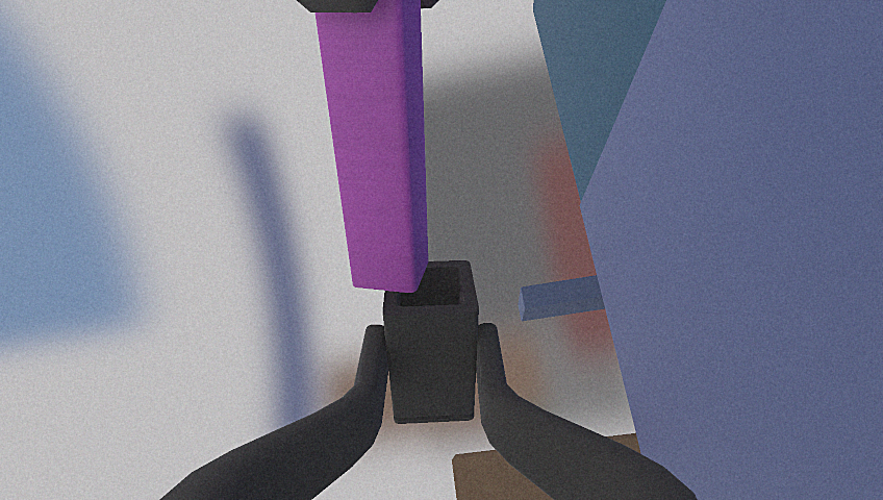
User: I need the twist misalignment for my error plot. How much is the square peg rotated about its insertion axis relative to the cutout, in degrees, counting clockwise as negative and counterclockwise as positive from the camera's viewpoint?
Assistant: -13.3°
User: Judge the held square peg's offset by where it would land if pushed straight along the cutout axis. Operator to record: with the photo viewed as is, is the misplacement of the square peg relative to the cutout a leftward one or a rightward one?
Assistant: Leftward
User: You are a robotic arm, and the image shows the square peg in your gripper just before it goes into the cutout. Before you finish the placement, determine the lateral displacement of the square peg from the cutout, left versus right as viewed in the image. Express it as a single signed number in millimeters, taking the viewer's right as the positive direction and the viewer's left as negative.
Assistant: -8 mm
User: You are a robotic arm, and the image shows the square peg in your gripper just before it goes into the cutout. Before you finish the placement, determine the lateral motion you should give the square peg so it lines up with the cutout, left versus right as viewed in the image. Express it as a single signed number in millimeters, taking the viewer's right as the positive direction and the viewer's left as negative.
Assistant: +8 mm
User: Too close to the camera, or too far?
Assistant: Too far.
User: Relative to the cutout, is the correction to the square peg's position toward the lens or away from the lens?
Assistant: Toward the lens
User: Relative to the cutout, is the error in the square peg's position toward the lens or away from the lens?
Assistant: Away from the lens
